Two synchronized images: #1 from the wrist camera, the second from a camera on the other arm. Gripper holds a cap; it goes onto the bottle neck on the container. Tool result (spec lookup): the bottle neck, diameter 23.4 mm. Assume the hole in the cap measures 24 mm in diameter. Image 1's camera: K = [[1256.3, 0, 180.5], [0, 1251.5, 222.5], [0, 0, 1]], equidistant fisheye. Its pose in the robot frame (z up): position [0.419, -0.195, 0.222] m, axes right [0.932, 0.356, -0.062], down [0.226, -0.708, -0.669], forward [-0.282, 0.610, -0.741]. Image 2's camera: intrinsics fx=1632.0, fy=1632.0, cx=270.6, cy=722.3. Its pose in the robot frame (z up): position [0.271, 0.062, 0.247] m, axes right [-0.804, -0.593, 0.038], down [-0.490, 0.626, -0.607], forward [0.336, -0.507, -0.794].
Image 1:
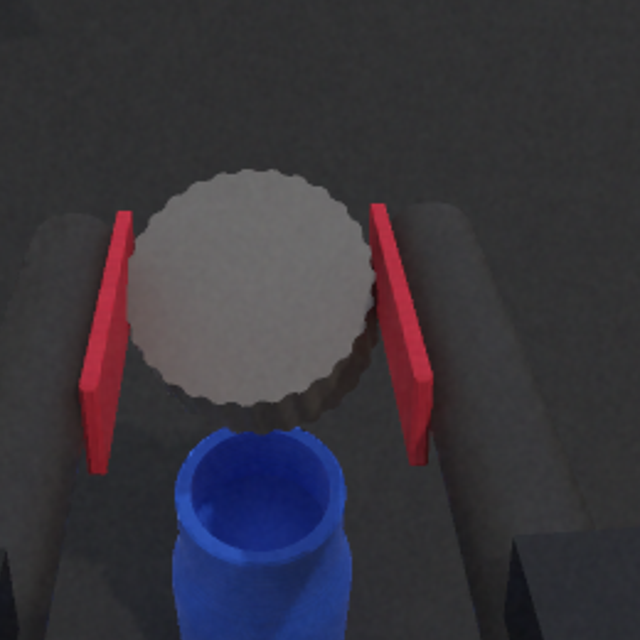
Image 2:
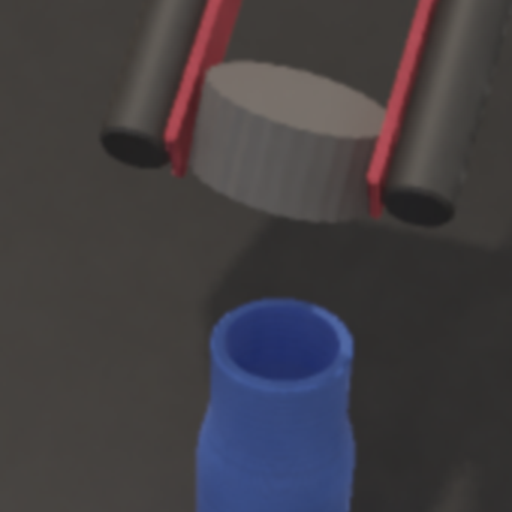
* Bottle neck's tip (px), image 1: (260, 489)
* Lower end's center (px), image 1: (262, 321)
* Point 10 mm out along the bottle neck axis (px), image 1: (259, 451)
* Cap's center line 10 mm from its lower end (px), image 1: (249, 290)
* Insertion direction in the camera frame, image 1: [0.06, 0.67, 0.74]
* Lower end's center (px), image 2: (279, 181)
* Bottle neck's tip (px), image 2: (282, 342)
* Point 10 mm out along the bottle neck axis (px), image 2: (284, 292)
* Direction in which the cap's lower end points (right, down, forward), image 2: [-0.24, 0.77, 0.59]
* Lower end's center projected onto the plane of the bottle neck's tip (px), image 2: (271, 356)
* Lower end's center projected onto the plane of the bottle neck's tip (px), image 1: (264, 464)
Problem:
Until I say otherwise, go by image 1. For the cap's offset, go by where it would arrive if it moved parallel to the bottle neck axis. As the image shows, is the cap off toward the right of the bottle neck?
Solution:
Yes
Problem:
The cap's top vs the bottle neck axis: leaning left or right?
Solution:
Left
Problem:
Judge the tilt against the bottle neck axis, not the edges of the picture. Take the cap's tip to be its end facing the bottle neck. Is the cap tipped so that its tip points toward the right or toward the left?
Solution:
Its tip points toward the right.
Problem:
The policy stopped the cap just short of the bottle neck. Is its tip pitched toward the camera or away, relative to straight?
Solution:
Its tip is pitched away from the camera.
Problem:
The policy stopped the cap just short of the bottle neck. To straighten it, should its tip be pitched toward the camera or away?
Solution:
Its tip should be pitched toward the camera.
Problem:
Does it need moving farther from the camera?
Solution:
No.
